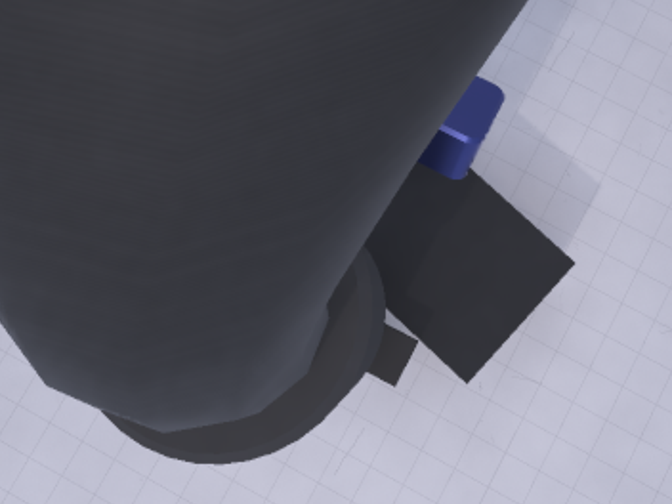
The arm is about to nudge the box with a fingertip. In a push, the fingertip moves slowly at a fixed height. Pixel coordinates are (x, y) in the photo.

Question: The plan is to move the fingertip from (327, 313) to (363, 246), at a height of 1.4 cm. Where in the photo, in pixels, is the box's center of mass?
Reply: (438, 253)

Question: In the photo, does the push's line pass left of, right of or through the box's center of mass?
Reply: Left of it

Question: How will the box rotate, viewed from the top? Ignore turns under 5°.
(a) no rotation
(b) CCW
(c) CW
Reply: c
